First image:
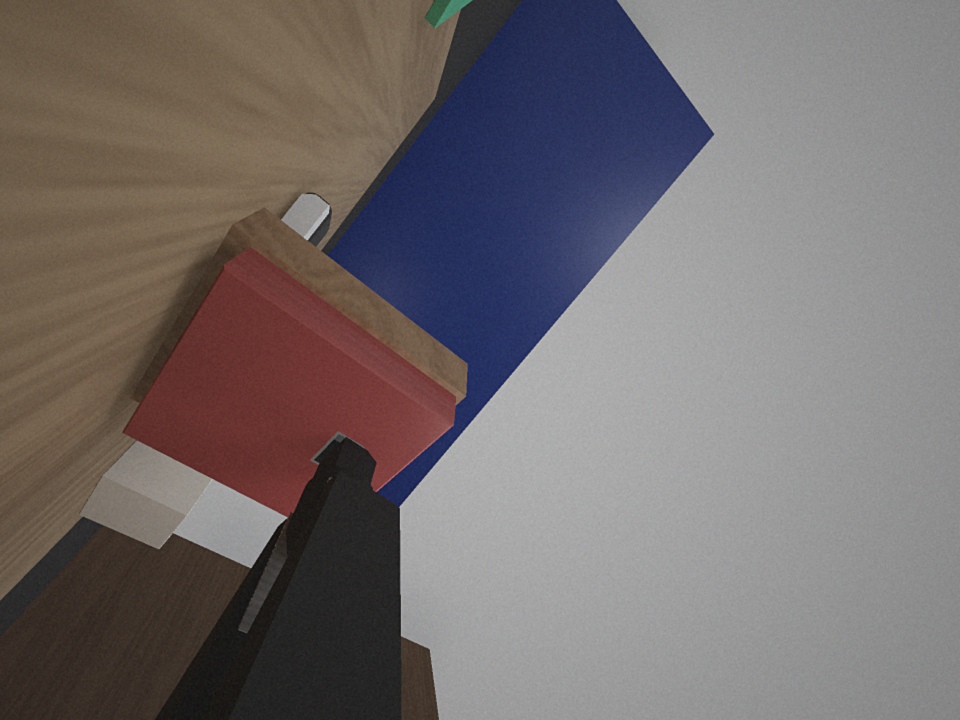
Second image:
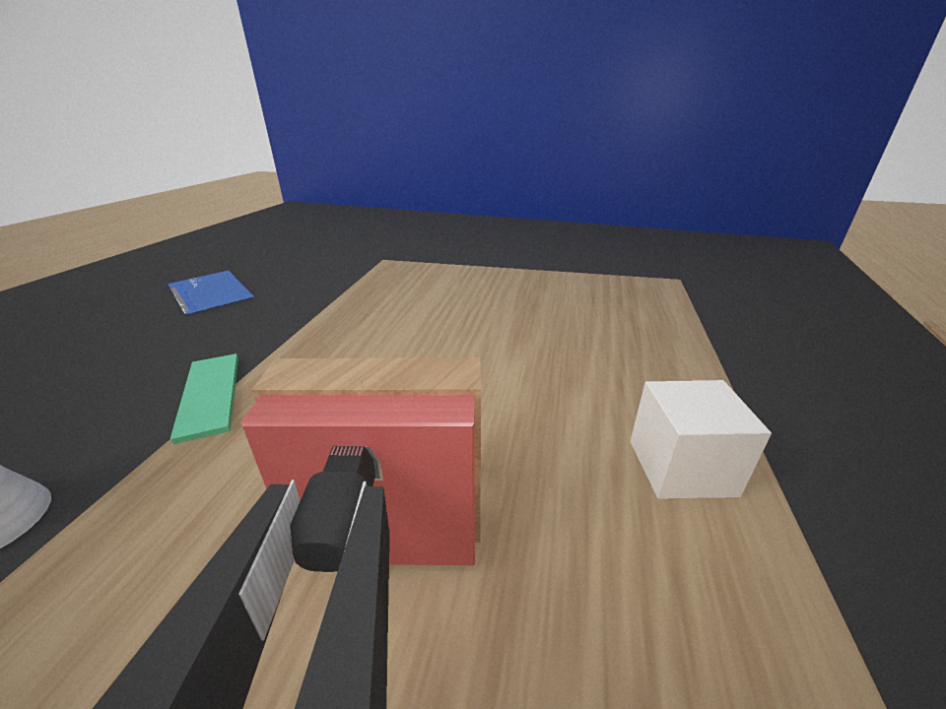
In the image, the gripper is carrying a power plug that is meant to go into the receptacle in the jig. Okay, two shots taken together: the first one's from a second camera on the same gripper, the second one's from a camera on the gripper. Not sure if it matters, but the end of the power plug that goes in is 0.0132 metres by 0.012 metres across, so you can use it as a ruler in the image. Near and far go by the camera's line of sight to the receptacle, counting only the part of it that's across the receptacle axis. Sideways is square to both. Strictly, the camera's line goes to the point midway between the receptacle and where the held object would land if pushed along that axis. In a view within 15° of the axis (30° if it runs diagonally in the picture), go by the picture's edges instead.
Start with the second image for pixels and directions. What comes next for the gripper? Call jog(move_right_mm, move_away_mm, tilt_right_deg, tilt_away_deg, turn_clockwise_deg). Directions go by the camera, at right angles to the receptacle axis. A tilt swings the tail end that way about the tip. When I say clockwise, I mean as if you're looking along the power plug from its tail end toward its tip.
jog(1.4, 1.2, 0, 0, -2)
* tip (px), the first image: (350, 459)
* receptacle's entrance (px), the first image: (344, 458)
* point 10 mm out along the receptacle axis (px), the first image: (334, 484)
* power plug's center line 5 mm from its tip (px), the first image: (346, 472)
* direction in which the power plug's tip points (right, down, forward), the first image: [0.02, -0.53, 0.85]
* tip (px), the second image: (351, 460)
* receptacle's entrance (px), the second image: (355, 463)
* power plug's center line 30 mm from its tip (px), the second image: (321, 553)
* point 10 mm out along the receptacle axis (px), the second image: (347, 490)
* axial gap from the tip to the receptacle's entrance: 0.1 mm
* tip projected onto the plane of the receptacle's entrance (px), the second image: (351, 460)
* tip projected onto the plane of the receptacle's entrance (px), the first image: (350, 459)

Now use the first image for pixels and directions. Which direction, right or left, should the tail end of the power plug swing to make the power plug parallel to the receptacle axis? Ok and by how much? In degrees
0°
